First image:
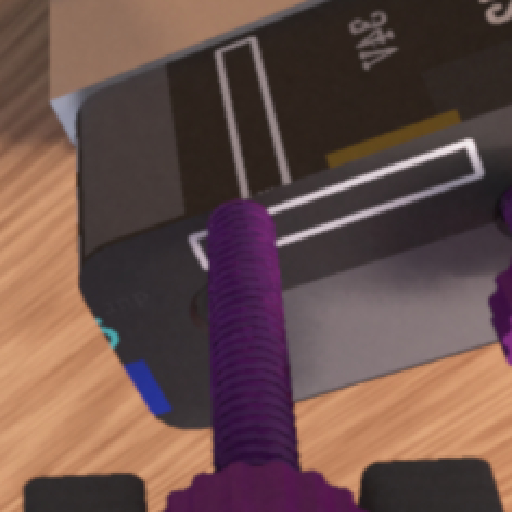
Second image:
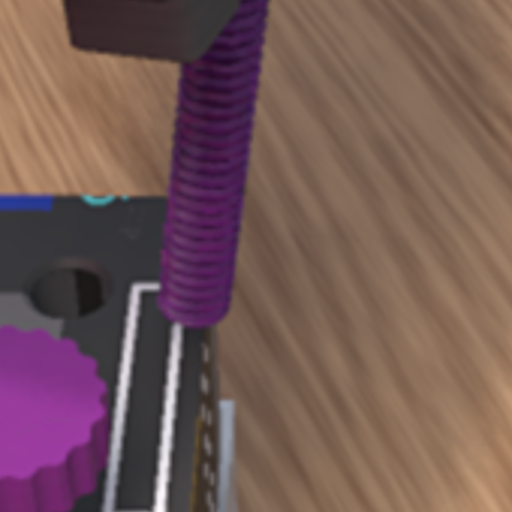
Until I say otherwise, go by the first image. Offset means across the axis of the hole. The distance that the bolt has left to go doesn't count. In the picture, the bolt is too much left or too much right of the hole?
Too much right
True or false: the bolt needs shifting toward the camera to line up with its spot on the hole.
False
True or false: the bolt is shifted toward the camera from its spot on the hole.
True
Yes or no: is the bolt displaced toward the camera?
Yes
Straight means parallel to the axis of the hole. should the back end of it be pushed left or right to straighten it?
right
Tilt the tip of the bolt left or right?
Left
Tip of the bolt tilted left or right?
Right
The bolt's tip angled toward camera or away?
away
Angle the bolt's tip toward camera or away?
toward
